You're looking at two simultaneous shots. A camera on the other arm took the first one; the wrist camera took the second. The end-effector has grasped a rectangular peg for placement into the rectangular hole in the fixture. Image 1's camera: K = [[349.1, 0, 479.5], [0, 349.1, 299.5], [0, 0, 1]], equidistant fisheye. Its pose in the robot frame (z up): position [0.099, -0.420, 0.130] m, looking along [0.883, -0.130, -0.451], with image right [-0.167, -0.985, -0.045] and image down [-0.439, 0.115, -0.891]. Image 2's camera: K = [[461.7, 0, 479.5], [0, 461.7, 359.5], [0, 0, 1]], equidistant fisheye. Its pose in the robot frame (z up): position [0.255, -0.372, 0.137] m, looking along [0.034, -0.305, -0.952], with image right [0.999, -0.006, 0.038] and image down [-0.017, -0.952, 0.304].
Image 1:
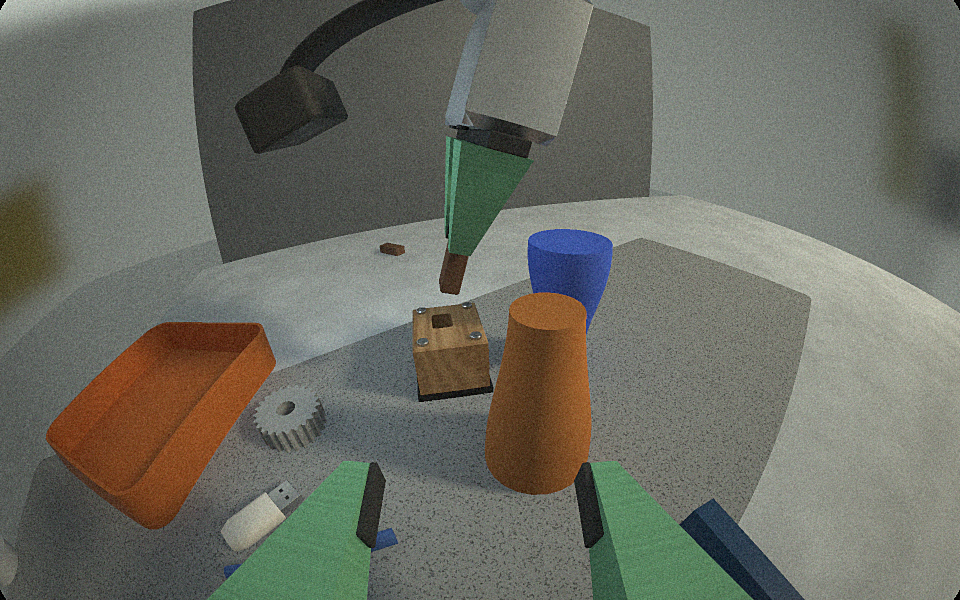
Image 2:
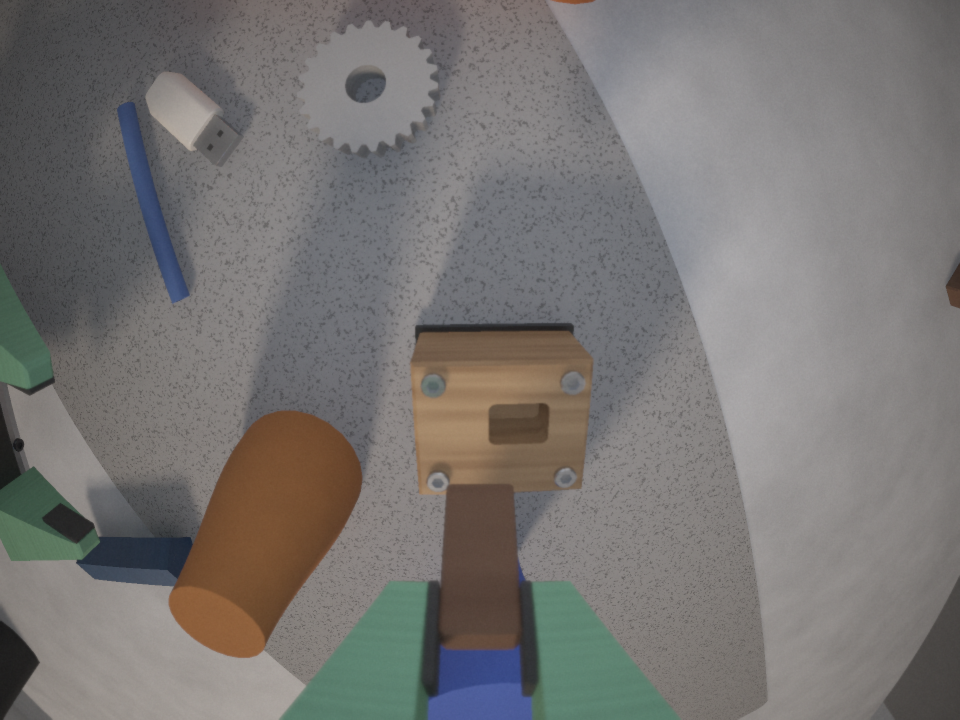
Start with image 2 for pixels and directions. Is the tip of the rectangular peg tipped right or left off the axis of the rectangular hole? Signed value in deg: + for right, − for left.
4.6

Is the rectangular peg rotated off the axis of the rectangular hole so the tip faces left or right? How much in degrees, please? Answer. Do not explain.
4.6° right

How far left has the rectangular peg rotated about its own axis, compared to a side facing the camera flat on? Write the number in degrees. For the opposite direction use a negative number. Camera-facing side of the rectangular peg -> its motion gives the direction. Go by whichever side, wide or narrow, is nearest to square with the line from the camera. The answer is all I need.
0.0

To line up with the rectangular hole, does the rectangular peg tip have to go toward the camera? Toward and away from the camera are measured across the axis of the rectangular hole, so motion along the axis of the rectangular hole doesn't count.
yes

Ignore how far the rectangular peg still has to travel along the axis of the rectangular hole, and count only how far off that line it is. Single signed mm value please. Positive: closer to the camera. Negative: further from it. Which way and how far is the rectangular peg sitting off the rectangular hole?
-3.1

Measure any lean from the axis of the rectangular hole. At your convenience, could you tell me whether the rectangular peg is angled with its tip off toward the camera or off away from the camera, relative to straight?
Toward

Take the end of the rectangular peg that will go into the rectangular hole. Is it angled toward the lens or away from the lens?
Toward the lens

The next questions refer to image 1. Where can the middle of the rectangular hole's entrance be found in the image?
(441, 320)

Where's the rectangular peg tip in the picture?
(448, 288)

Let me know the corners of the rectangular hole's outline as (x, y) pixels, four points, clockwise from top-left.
(431, 315), (450, 313), (453, 326), (432, 329)

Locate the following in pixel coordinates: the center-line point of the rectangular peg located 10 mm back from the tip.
(452, 270)

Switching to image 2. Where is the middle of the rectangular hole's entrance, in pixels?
(518, 424)

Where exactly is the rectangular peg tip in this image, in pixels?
(479, 495)

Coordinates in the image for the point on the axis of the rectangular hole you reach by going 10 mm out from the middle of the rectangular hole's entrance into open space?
(523, 442)

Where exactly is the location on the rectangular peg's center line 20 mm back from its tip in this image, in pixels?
(479, 579)

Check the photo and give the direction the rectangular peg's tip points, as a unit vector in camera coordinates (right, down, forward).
[0.00, -0.57, 0.82]

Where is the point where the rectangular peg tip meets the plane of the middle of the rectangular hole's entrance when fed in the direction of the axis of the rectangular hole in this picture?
(476, 442)

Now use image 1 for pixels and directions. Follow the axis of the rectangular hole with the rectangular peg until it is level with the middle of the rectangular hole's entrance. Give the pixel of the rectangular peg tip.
(452, 329)

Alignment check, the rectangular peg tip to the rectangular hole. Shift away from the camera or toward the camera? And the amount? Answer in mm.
10.6 mm away

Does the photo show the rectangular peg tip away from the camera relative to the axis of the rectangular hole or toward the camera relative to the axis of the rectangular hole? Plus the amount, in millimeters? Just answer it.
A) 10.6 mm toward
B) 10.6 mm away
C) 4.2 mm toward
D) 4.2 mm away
A
